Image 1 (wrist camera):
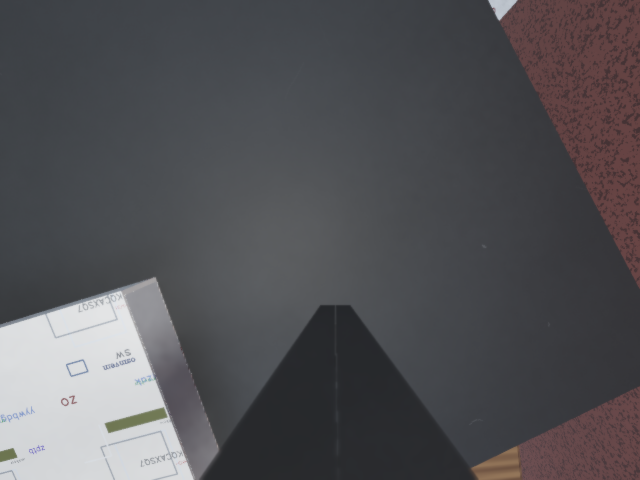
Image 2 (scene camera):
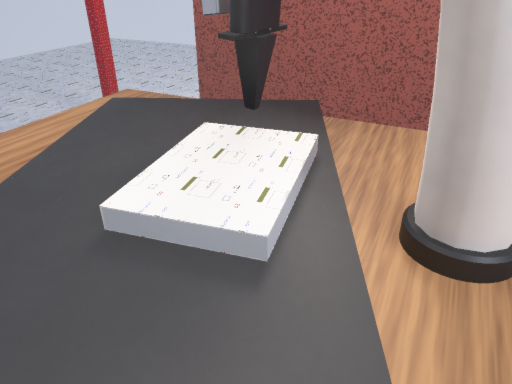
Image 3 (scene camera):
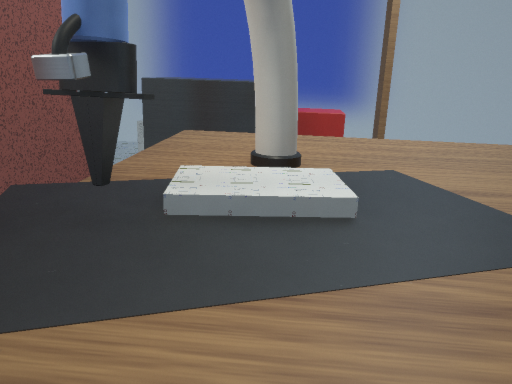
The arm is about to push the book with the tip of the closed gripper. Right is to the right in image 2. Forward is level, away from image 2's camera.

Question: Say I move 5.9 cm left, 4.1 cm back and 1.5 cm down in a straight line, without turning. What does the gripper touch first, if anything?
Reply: Nothing
